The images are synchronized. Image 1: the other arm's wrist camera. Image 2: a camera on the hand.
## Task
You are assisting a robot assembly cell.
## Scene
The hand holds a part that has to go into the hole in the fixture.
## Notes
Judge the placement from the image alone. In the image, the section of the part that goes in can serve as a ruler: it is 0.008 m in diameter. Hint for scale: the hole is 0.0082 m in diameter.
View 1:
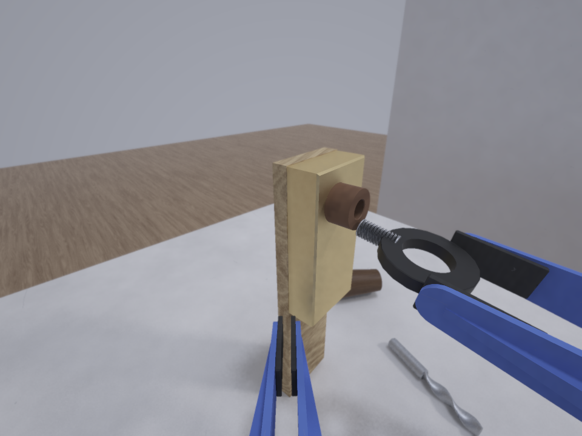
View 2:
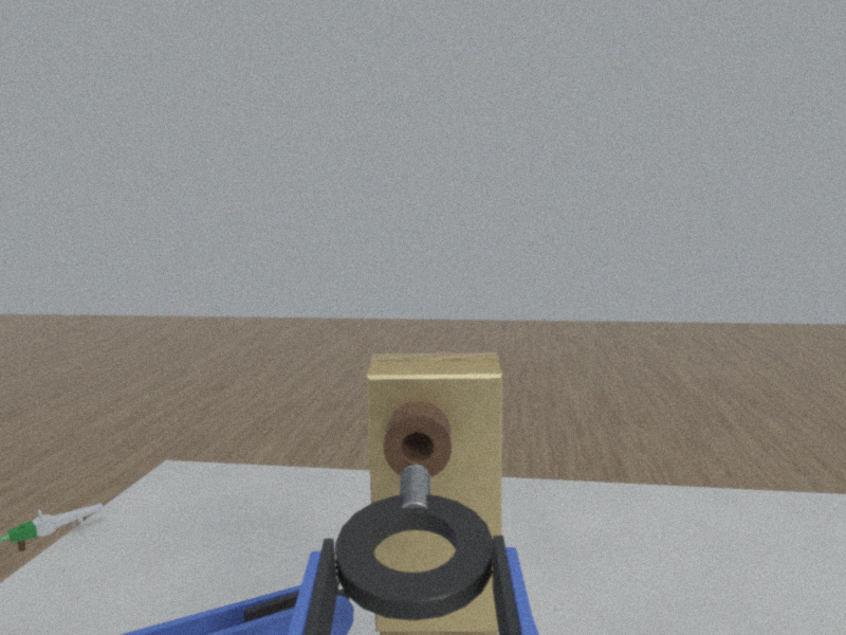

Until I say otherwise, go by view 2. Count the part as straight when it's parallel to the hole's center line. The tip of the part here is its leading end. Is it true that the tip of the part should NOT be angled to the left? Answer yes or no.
yes
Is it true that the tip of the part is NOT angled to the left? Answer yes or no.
no
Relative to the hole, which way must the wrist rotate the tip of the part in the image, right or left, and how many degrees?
Right, 2.4 degrees
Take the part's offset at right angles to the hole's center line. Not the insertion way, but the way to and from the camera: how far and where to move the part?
7 mm closer to the camera
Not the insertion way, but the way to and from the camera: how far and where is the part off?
7 mm too far from the camera
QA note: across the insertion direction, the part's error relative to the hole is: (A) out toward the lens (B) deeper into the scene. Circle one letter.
B
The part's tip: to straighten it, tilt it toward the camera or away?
Away, by 9.3°.
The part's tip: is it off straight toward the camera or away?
Toward, by 9.3°.
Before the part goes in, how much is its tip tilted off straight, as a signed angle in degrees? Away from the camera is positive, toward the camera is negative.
-9.3°
